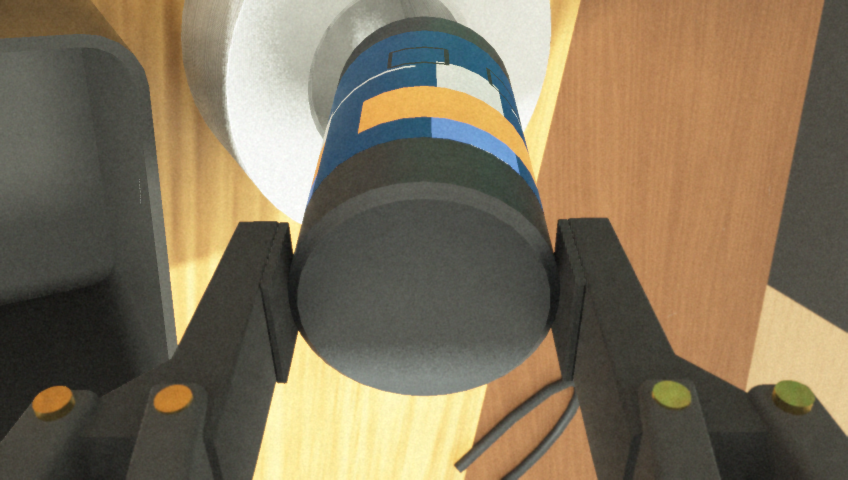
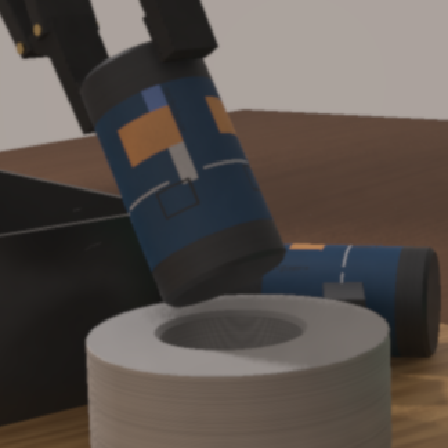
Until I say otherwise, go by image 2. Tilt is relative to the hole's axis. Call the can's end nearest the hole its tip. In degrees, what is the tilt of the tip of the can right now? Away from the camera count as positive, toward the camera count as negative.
-24°
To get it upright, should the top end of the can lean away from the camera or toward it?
toward
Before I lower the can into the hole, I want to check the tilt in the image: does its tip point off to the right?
Yes
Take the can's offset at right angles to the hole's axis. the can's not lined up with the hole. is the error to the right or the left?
to the left
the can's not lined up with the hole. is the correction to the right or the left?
to the right
